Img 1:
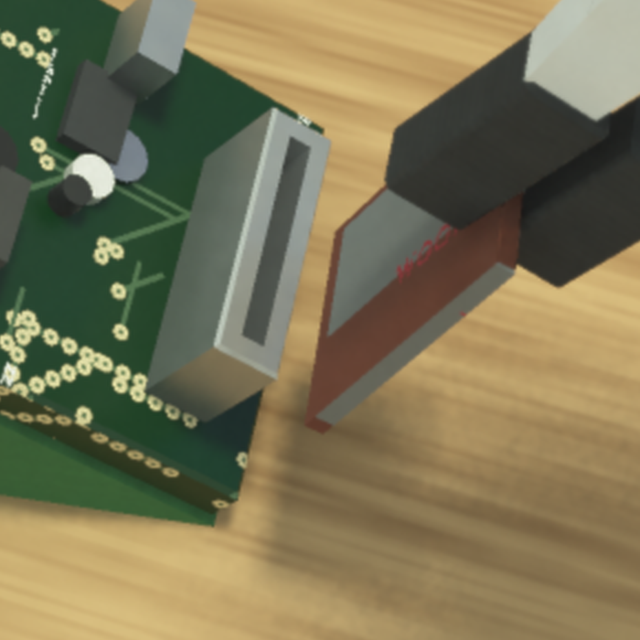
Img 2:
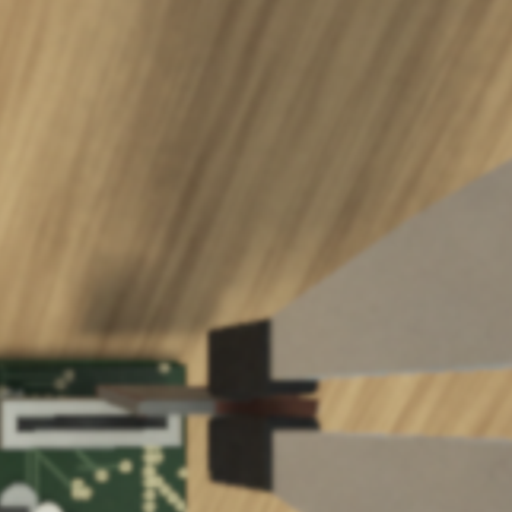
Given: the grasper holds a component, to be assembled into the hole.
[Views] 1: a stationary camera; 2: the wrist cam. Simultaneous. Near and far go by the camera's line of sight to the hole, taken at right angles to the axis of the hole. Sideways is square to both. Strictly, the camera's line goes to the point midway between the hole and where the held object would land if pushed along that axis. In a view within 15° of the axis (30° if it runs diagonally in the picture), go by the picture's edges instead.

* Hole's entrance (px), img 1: [277, 238]
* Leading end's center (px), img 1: [328, 331]
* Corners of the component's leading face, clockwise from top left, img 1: [333, 232], [351, 241], [321, 435], [303, 426]
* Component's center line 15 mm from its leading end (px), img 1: [412, 256]
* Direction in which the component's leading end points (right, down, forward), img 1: [-0.56, 0.45, 0.70]
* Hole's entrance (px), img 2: [93, 422]
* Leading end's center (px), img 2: [173, 392]
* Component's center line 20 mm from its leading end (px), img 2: [207, 401]
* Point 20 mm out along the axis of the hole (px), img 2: [133, 426]
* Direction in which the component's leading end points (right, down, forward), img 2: [-0.20, -0.06, 0.98]
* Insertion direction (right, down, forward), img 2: [-0.32, 0.01, 0.95]
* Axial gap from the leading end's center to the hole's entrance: 5.9 mm
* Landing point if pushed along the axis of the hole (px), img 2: [160, 392]
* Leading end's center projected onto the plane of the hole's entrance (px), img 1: [294, 351]

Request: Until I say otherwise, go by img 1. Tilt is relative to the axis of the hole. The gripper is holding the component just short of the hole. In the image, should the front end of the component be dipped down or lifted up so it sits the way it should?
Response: up

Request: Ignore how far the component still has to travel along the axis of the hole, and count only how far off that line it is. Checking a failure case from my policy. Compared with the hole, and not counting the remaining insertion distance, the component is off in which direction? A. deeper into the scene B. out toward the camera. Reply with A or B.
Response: B

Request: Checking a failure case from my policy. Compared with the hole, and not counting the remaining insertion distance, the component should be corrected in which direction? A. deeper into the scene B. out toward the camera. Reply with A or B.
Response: A

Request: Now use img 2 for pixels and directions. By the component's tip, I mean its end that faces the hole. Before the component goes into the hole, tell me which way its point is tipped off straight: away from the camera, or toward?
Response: Away

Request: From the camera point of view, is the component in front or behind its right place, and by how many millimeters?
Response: Behind, 10.9 mm

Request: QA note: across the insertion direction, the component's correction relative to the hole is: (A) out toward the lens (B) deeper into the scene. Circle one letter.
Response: A

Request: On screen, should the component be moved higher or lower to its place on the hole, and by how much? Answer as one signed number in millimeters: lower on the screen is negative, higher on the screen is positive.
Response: -5.2 mm

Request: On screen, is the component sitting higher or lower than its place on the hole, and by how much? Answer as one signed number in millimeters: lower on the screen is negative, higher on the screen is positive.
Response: +5.2 mm

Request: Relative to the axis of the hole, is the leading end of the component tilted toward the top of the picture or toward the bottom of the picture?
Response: Up

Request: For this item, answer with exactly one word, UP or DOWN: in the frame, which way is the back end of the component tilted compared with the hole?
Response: DOWN
